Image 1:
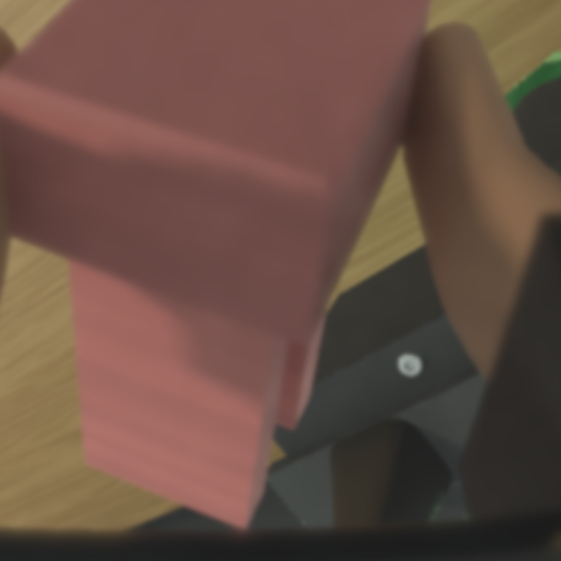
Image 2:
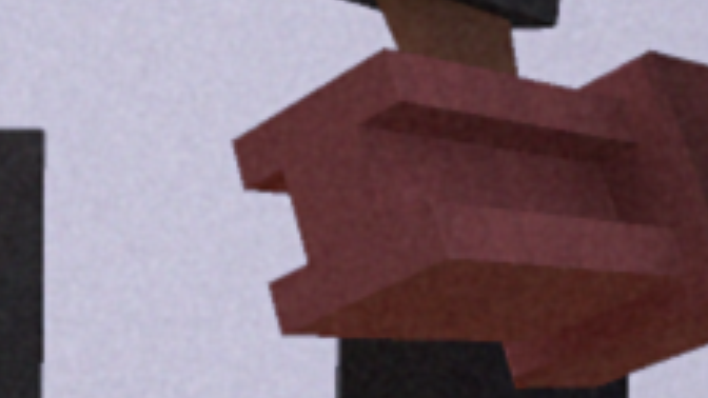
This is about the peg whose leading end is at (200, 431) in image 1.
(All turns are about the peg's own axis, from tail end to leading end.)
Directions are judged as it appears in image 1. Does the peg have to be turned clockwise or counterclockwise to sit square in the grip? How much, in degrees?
counterclockwise, 26 degrees
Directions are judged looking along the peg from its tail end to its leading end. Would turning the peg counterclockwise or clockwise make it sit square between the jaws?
counterclockwise
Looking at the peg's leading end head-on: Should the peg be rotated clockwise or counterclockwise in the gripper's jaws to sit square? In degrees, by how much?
clockwise, 26 degrees
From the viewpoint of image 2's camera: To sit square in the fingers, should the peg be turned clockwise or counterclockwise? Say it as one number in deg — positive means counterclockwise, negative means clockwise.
-26
